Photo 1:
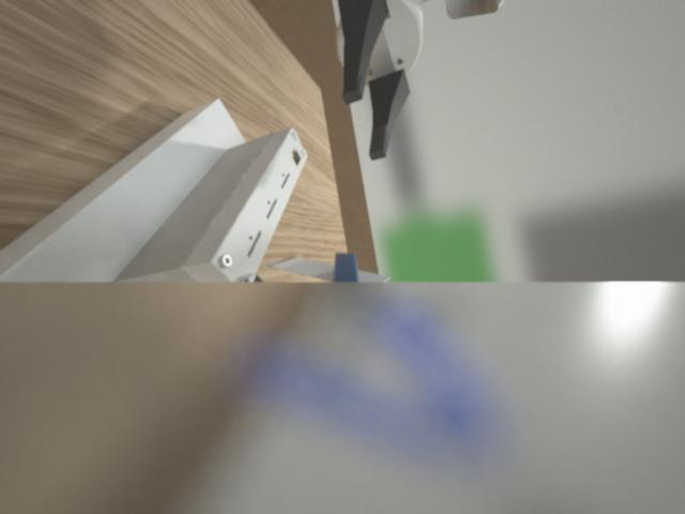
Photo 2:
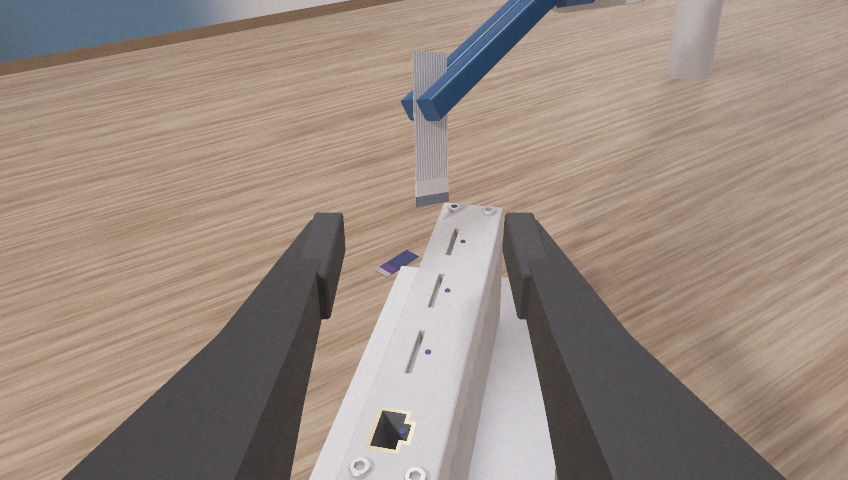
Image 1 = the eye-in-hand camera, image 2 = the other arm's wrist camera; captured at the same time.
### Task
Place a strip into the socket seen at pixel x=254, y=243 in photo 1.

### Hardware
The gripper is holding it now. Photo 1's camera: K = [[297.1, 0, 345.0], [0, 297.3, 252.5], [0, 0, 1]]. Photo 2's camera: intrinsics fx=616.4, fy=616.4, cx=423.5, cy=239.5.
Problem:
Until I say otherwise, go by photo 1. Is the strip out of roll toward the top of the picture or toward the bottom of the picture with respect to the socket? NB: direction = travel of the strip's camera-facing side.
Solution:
up
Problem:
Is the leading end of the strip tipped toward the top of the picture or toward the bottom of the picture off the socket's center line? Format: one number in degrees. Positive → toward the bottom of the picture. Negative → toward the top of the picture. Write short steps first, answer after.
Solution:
Leading end at (279, 260)
50 mm back along its center line: (365, 280)
If it were straight, that would be at (373, 242)
The difference has a component of 32.6 px toward the bottom of the picture
At about 2.26 px/mm, that's 32.6 / 2.26 = 14.4 mm
Its tail end leans asin(14.4 / 50) = 17° that way, so its leading end points toward the top of the picture
So: -17
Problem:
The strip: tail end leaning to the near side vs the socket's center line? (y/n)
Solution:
yes
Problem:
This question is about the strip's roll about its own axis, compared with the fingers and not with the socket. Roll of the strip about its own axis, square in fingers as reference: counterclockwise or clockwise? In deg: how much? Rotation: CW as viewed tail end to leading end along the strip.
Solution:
0°
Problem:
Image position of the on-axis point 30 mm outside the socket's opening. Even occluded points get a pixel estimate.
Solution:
(305, 232)
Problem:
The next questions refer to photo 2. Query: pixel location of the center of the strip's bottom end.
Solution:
(432, 204)
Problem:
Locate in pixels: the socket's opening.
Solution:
(452, 240)
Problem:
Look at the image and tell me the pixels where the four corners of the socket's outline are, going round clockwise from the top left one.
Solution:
(455, 227), (459, 227), (450, 255), (445, 254)
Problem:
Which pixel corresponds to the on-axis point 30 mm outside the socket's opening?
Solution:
(451, 173)
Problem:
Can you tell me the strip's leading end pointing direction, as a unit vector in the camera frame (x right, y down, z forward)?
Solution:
[0.02, 0.98, 0.22]
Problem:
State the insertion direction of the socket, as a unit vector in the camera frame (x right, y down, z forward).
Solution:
[0.04, 0.82, 0.57]
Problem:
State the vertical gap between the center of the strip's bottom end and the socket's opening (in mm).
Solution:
11.9 mm
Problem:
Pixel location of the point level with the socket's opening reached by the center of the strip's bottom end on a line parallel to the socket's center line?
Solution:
(433, 229)
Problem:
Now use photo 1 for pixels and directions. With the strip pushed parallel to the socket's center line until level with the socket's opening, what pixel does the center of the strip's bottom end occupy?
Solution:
(260, 264)
